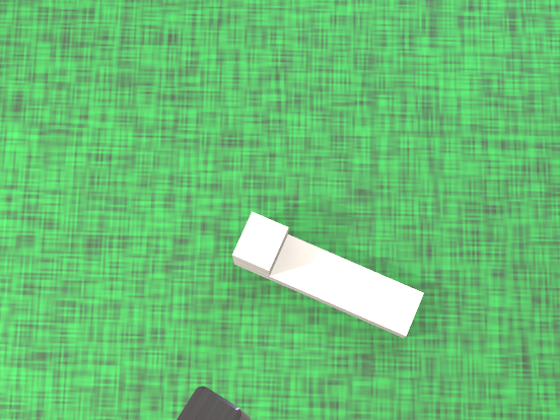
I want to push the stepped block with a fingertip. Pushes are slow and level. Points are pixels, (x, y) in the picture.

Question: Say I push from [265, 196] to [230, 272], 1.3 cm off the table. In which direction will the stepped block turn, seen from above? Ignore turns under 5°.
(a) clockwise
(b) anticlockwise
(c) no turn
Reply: b
